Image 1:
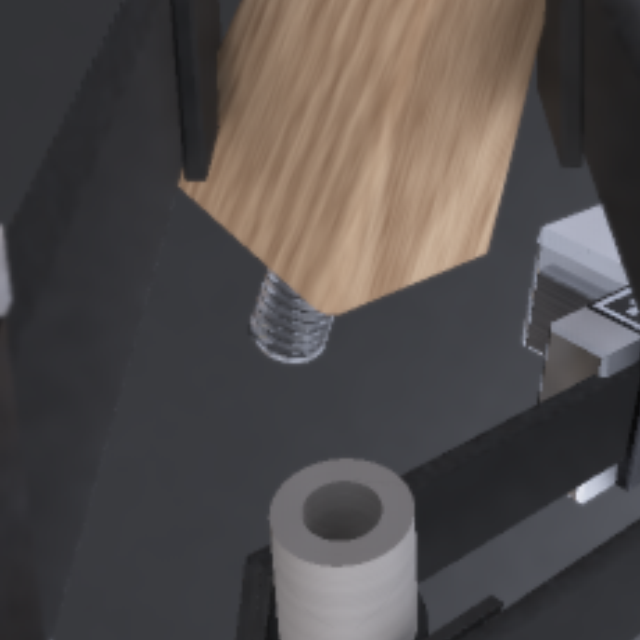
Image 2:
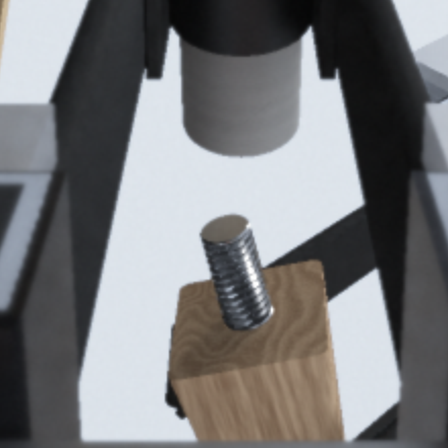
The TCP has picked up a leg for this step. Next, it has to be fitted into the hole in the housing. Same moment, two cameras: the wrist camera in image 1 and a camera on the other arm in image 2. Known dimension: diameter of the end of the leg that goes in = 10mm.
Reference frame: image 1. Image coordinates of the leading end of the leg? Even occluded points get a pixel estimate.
[285, 338]
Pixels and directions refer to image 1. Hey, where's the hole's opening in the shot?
[342, 510]
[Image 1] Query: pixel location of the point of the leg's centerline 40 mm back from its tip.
[377, 68]
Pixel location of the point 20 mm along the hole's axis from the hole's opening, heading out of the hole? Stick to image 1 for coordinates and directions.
[335, 394]
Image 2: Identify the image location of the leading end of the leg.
[224, 227]
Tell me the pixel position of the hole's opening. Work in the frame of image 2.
[241, 118]
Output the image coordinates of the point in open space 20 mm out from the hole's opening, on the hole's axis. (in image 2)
[241, 206]
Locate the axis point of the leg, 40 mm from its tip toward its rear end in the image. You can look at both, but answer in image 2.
[271, 400]
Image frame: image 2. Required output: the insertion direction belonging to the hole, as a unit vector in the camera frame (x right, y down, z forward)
[0.00, -0.86, -0.51]
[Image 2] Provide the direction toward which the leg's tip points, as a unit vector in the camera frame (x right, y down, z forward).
[-0.23, -0.93, -0.29]
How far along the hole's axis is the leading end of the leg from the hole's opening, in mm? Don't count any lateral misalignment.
30.4 mm
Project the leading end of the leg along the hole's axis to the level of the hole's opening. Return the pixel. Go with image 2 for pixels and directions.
[223, 99]
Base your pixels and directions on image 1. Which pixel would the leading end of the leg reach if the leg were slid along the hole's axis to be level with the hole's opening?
[298, 520]
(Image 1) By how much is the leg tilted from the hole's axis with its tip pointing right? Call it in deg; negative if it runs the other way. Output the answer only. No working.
-18.7
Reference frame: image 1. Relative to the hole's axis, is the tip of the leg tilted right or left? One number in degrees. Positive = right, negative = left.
-18.7
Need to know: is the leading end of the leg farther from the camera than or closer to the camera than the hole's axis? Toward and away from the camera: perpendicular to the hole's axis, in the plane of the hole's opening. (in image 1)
closer
